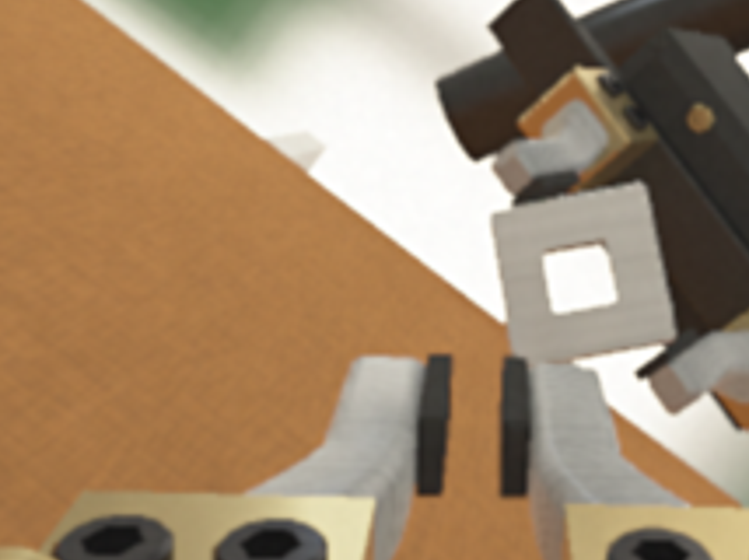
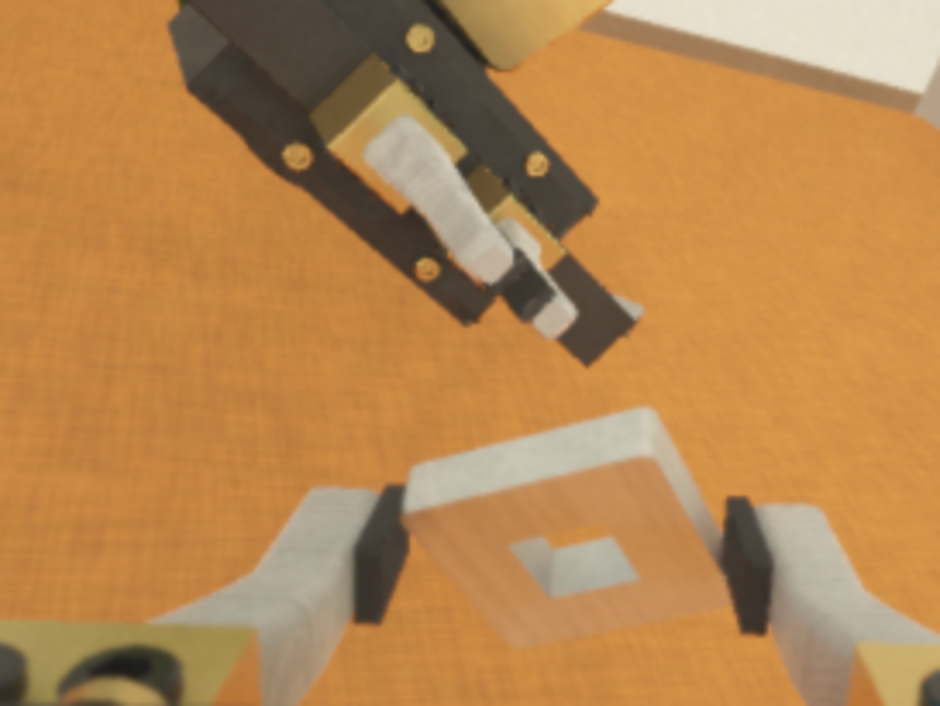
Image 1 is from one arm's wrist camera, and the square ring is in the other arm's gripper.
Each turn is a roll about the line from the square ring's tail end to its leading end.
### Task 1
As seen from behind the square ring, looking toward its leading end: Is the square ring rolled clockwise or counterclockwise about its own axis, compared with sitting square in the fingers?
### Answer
counterclockwise
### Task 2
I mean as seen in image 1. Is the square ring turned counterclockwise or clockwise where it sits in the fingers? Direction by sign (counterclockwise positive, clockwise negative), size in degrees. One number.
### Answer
-25
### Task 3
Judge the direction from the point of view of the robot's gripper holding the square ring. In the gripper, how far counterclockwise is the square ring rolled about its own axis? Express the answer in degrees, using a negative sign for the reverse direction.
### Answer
25
